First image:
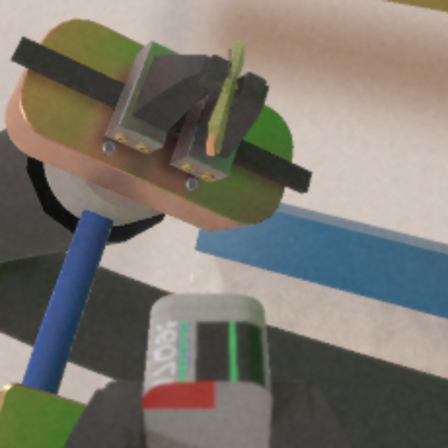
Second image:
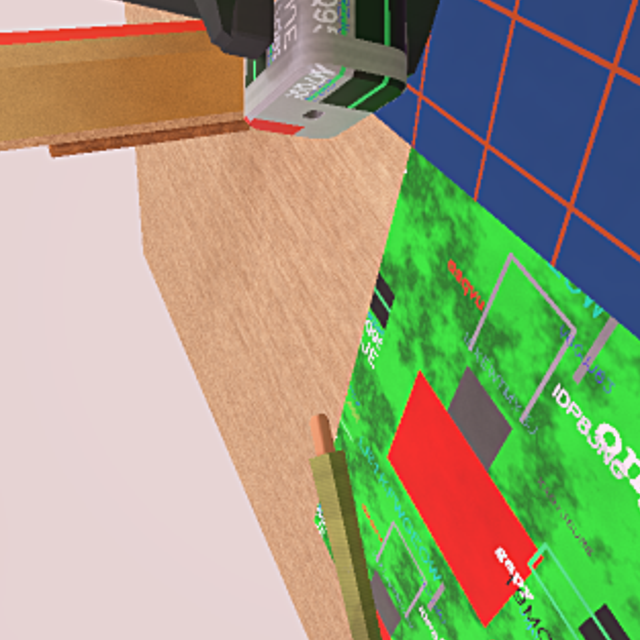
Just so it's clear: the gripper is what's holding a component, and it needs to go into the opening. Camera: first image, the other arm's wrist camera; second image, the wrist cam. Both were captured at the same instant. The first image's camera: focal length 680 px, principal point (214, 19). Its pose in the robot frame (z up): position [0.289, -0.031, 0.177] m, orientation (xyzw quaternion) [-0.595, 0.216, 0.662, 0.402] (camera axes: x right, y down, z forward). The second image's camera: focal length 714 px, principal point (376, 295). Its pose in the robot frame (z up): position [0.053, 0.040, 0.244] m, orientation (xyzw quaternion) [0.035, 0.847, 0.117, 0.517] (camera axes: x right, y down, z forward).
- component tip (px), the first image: (210, 150)
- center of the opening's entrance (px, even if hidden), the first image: (207, 340)
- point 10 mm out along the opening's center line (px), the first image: (208, 292)
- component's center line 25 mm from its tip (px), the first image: (222, 109)
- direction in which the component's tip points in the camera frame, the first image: [-0.13, 0.27, -0.95]
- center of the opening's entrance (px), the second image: (313, 114)
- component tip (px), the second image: (317, 415)
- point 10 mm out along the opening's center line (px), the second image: (313, 170)
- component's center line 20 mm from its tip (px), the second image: (344, 537)
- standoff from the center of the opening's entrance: 52.3 mm
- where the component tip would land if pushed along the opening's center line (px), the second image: (318, 112)
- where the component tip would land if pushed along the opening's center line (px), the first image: (209, 345)
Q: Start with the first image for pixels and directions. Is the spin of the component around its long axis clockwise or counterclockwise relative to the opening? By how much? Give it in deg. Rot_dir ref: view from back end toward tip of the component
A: Unclear from this view: somewhere between 5.0° clockwise and 28.0° counterclockwise. A closer look or another angle would help.
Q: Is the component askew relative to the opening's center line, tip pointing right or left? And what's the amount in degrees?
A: 7.8° left
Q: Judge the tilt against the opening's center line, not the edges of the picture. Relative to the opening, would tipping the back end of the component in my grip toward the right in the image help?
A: No
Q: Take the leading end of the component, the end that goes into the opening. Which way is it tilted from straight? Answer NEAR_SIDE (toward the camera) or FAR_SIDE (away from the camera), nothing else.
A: NEAR_SIDE
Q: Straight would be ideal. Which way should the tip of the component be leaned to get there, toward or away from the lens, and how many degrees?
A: Away from the lens, 13.2°
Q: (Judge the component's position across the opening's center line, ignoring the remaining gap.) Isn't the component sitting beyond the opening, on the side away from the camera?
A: Yes
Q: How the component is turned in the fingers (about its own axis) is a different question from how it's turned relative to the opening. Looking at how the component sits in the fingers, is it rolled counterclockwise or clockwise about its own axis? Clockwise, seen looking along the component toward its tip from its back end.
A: clockwise
